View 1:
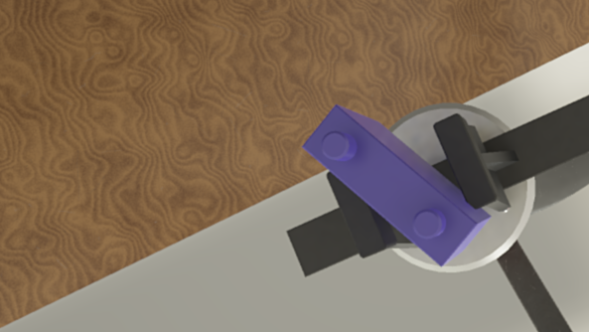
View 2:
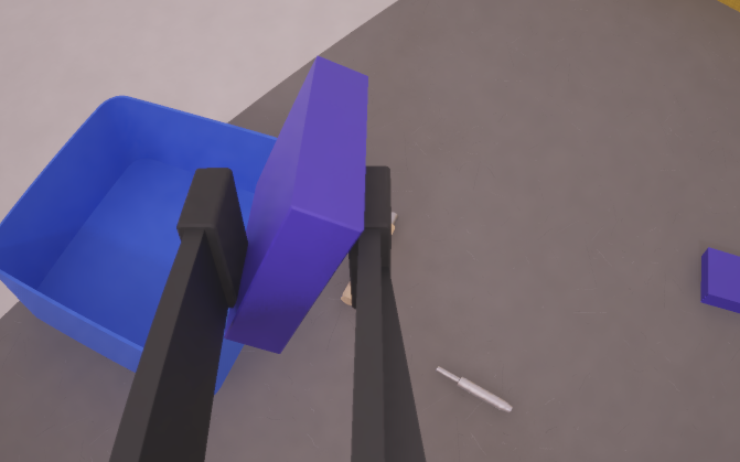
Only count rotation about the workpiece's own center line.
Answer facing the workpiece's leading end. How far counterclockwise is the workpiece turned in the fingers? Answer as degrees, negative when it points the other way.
26
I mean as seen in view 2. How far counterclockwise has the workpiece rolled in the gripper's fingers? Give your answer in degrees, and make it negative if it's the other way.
-26
